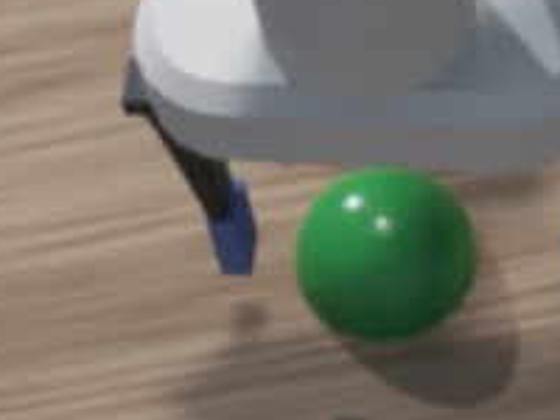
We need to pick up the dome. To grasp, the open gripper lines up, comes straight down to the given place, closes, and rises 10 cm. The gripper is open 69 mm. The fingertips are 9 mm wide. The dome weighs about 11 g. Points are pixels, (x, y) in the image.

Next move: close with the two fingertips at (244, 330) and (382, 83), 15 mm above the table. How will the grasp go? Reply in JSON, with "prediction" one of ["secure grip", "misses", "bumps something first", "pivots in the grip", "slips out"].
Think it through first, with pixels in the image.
Way in: clear.
The fingers overlap it by 2 mm from their tips.
They meet a corner or a slope.
That's too steep for friction to hold.
Answer: {"prediction": "slips out"}
